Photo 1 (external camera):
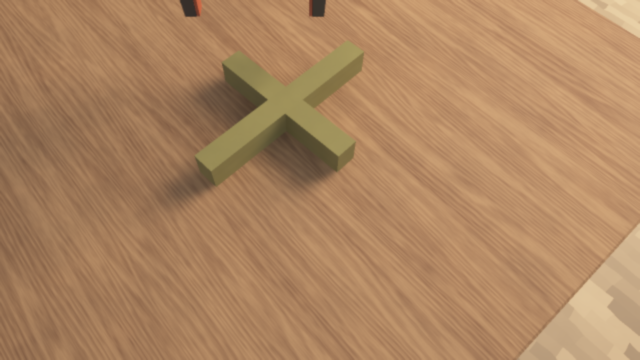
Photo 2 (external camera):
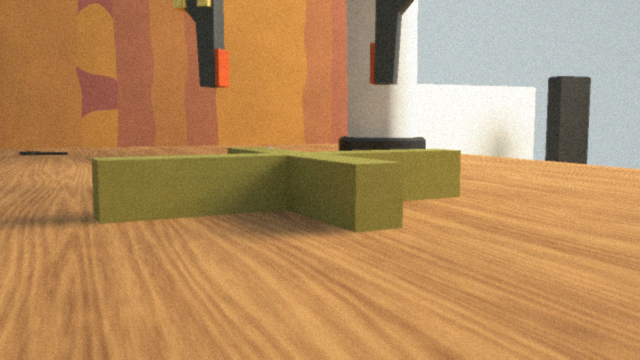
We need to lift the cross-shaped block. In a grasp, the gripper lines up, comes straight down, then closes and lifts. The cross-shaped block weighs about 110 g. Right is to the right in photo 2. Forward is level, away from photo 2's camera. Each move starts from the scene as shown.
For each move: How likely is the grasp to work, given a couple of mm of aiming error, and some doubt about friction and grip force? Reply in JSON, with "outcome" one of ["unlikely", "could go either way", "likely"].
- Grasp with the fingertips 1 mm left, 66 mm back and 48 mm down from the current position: {"outcome": "likely"}
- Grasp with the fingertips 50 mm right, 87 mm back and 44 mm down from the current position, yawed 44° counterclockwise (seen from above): {"outcome": "could go either way"}
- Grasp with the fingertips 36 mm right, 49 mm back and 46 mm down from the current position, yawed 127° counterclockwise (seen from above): {"outcome": "likely"}
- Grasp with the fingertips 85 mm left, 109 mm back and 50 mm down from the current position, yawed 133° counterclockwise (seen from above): {"outcome": "unlikely"}
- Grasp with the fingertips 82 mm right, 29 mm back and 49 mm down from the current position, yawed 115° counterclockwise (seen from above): {"outcome": "unlikely"}
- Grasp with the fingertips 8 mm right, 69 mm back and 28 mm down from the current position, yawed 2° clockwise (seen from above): {"outcome": "unlikely"}
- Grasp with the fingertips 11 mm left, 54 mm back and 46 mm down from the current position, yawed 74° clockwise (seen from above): {"outcome": "unlikely"}
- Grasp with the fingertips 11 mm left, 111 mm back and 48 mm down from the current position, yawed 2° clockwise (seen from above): {"outcome": "unlikely"}
